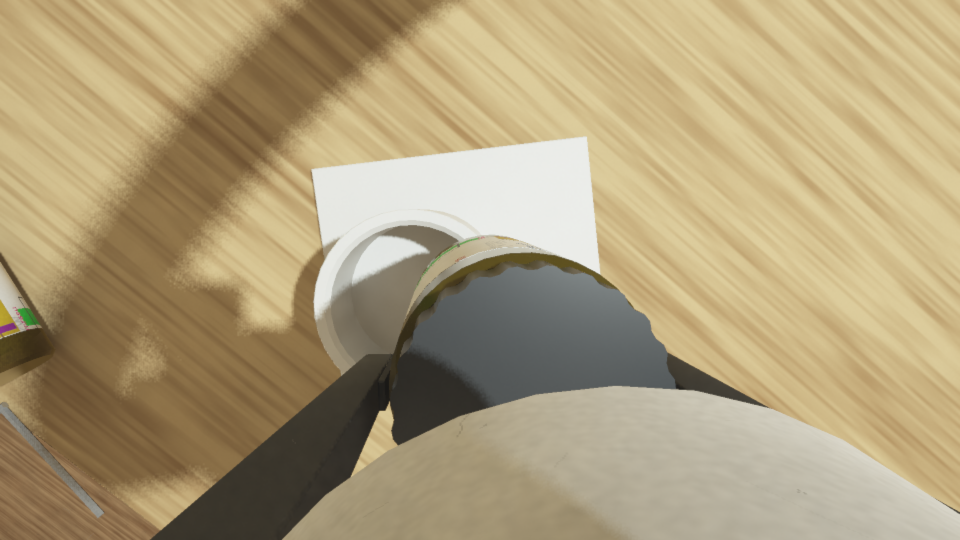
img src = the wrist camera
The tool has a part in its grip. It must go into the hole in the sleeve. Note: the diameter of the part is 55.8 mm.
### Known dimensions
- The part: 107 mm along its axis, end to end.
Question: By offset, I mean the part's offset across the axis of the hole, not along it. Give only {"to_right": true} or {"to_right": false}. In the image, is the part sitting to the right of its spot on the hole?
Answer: {"to_right": true}
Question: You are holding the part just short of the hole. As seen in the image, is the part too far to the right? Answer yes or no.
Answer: Yes
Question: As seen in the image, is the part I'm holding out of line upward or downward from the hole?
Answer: upward
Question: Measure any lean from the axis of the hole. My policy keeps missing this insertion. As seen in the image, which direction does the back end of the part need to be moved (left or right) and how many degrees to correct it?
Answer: Left, 3 degrees
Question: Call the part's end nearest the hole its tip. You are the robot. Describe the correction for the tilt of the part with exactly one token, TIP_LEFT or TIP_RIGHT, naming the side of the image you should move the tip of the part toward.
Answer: TIP_RIGHT
